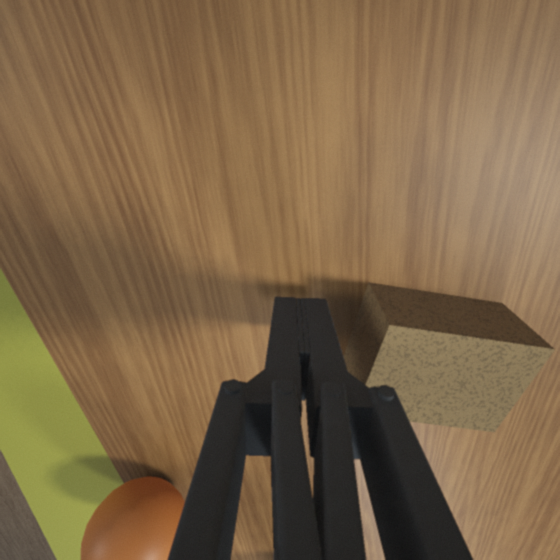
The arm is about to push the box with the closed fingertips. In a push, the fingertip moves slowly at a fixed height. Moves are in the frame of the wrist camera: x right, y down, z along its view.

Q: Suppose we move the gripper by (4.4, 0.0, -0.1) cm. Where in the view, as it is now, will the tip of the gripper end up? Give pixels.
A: (395, 318)

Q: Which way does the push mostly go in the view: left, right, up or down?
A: right

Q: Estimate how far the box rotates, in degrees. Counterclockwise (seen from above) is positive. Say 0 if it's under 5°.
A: -7
